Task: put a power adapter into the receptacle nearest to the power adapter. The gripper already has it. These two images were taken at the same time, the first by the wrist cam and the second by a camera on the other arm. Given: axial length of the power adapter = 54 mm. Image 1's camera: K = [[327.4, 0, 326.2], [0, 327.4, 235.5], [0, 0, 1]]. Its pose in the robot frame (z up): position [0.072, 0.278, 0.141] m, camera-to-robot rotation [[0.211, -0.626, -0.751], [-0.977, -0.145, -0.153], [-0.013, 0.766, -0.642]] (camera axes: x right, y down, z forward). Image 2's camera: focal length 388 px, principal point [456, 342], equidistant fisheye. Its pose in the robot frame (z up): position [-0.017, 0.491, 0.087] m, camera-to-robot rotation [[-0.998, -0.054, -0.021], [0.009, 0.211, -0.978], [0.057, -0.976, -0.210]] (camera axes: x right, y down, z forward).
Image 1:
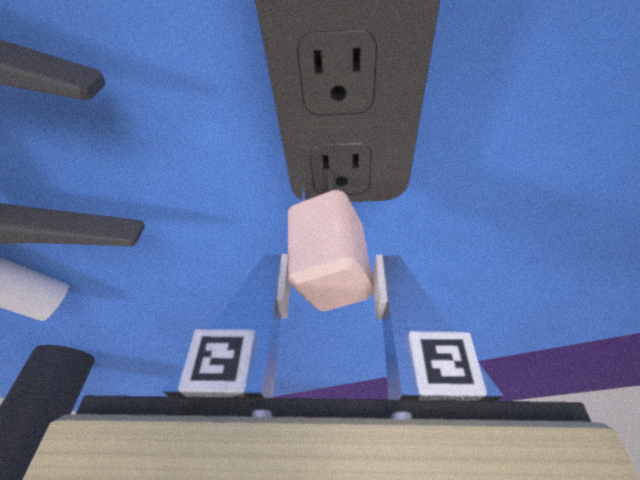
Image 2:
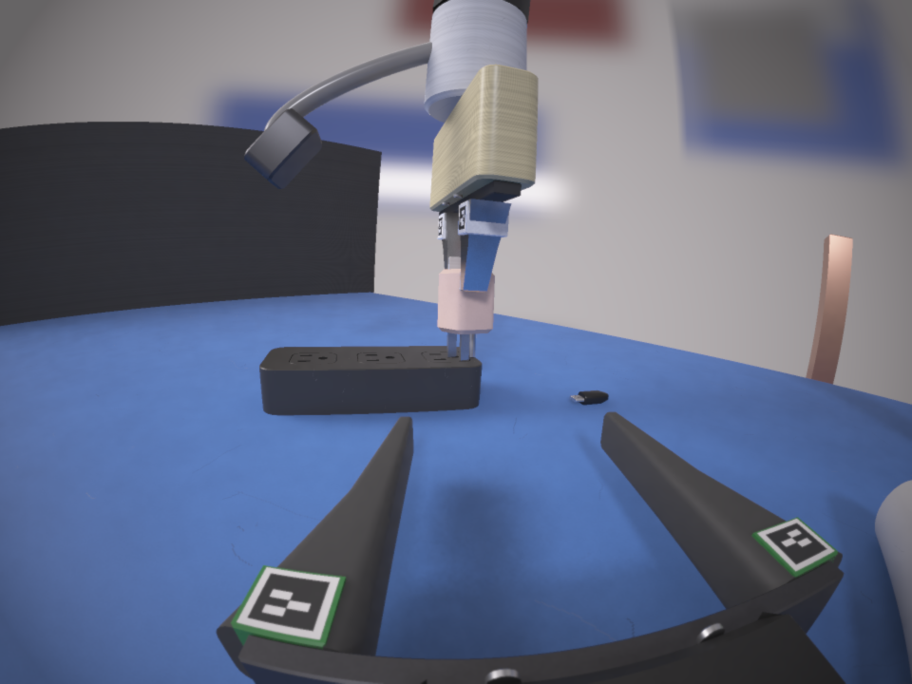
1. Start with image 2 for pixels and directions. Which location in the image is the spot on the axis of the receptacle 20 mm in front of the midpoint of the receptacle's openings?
[447, 325]
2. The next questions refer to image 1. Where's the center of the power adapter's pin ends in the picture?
[323, 190]
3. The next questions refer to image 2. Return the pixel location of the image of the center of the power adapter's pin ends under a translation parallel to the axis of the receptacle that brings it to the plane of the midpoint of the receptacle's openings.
[464, 359]
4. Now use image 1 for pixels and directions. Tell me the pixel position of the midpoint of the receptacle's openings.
[341, 171]
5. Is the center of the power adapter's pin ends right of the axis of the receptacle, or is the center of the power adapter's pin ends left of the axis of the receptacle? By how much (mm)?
Left, 7.9 mm
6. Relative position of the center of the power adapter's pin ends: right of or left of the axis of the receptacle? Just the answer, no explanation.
Left
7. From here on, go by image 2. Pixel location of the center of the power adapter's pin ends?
[464, 358]
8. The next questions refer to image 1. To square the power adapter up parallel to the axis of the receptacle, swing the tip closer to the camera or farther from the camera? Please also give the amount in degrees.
0 deg
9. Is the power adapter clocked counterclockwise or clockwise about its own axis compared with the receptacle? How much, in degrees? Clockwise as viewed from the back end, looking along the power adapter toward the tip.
Counterclockwise, 20 deg
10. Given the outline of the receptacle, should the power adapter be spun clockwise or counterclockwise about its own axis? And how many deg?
Clockwise, 20 deg
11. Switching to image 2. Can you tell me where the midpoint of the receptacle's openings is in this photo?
[445, 356]
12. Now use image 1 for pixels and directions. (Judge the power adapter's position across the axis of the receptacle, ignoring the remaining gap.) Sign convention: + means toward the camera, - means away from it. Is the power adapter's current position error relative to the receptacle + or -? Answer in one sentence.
The error is -.
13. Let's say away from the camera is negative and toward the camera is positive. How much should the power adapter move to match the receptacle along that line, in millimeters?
+10.2 mm
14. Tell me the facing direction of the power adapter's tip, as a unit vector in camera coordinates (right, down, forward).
[-0.07, -0.76, 0.65]
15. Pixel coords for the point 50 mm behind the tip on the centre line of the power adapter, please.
[332, 282]
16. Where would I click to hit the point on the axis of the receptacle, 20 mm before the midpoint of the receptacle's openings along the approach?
[341, 203]
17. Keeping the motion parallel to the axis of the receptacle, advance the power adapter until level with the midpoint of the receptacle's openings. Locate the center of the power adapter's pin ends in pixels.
[323, 188]
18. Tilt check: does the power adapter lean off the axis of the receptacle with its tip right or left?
Left
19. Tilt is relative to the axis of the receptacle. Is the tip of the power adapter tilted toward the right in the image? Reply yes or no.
no
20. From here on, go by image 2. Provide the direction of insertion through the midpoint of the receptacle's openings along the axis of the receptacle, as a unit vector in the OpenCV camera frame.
[-0.06, 0.98, 0.21]
